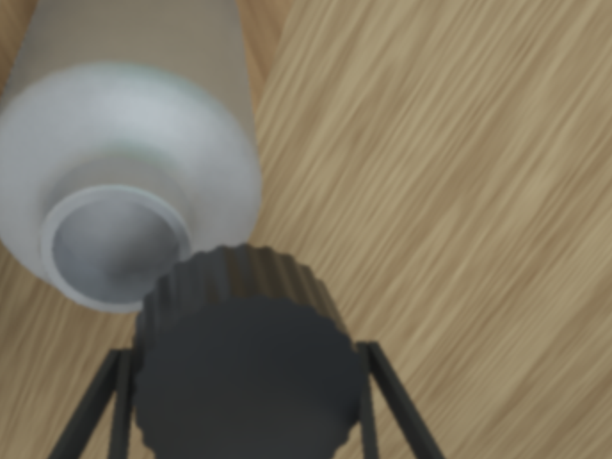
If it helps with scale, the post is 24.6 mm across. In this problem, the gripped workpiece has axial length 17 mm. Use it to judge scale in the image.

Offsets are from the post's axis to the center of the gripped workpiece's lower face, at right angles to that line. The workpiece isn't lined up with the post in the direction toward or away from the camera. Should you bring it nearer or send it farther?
Nearer
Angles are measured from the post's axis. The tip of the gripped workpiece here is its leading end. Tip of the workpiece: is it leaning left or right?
Left.
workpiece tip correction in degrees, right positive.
3
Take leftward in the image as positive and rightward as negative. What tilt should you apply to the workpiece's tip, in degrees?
-3°
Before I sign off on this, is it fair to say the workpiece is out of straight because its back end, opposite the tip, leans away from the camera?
No
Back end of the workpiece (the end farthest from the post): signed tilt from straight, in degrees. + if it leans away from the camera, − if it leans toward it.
-11°
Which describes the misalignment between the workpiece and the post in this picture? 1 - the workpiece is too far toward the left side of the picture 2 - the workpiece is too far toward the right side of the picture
2
